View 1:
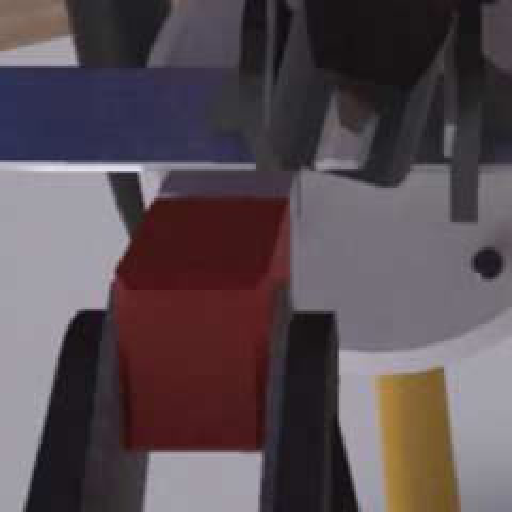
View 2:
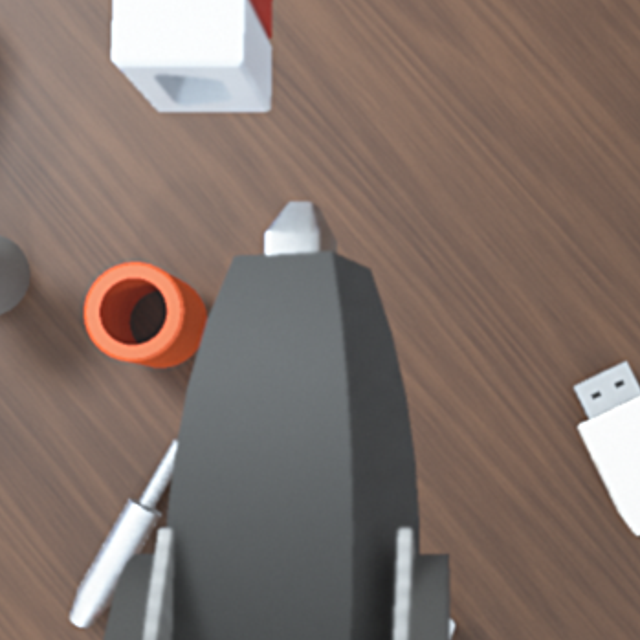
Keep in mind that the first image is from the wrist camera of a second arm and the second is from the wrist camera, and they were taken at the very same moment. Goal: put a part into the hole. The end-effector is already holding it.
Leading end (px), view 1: (345, 145)
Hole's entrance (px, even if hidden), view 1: (236, 245)
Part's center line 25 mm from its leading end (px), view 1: (358, 75)
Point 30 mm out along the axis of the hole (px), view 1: (272, 142)
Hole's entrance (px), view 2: (196, 90)
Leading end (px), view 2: (305, 205)
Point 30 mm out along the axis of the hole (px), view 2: (187, 416)
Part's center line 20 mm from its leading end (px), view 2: (302, 412)
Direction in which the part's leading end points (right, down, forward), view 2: [0.00, -1.00, 0.10]
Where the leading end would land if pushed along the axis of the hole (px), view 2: (307, 110)
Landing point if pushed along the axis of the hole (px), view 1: (339, 178)

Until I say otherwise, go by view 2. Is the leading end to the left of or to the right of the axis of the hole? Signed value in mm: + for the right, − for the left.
10.3

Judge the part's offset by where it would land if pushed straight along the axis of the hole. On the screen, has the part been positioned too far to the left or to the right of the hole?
It has been positioned too far to the right.

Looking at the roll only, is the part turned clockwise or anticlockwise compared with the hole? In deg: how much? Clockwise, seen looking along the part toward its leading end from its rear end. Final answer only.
15 degrees anticlockwise

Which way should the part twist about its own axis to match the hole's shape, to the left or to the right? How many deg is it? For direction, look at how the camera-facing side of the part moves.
15 degrees right

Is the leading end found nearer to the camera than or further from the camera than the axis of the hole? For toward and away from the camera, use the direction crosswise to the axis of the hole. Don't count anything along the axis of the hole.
Further

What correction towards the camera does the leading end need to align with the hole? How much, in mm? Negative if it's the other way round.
4.6
